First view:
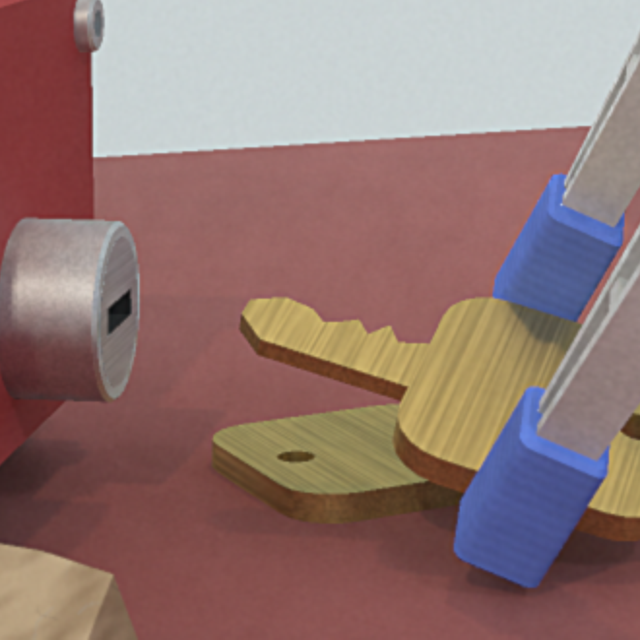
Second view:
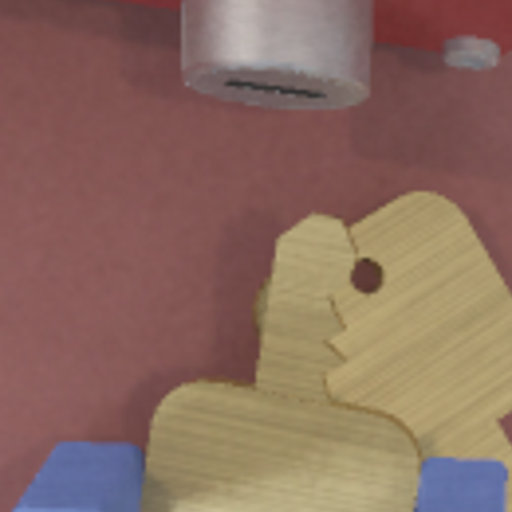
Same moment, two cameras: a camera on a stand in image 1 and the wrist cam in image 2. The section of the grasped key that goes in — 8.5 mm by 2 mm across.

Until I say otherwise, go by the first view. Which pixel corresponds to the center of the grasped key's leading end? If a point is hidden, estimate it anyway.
[244, 314]
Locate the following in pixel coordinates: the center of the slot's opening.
[119, 311]
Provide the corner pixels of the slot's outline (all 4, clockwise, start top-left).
[106, 308], [130, 287], [131, 314], [107, 336]
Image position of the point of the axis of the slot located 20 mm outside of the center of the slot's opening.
[323, 318]
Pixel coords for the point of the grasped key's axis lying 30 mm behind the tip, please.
[534, 407]
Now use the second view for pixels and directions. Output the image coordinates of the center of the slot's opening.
[276, 89]
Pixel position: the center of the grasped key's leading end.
[328, 215]
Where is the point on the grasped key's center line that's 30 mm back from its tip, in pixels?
[279, 505]
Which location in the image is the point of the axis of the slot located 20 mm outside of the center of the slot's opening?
[269, 301]
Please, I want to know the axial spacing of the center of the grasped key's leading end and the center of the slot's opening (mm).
11.2 mm
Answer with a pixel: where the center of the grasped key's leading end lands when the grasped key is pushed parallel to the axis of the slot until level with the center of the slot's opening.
[332, 100]
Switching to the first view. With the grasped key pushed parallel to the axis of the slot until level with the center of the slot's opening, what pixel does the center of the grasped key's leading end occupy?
[133, 310]
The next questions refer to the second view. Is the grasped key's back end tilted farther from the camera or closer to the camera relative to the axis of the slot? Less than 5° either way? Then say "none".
Farther
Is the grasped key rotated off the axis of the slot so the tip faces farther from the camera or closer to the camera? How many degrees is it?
Closer, 14°
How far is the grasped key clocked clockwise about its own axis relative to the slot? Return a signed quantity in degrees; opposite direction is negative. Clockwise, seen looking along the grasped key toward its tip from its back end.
-21
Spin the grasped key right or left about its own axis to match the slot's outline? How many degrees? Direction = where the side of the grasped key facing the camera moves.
Right, 21°
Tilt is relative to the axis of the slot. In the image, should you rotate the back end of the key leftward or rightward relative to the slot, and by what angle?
Rightward, 7°
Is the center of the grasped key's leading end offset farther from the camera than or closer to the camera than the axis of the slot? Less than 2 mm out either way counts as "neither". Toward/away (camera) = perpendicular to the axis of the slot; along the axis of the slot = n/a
Farther
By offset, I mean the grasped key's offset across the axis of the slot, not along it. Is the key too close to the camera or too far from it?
Too far
